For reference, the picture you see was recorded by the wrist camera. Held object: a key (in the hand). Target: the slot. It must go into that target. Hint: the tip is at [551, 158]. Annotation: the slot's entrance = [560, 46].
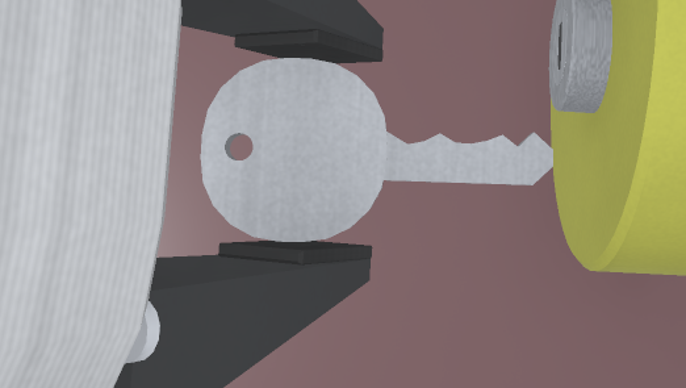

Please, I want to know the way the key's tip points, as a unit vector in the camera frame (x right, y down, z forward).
[1.00, 0.04, 0.07]
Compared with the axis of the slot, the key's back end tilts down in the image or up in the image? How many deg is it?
1 deg down
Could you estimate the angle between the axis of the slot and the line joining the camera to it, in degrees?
80
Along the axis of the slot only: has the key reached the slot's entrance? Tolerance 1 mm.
no
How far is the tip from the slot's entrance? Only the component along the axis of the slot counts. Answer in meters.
0.0044 m
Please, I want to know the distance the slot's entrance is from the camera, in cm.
14.6 cm
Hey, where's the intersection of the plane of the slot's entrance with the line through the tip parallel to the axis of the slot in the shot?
[580, 160]
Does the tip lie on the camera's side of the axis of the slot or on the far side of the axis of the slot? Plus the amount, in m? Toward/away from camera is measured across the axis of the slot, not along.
0.0233 m to the camera's side
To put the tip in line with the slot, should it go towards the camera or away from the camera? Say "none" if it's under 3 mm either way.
away
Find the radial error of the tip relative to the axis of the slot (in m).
0.0297
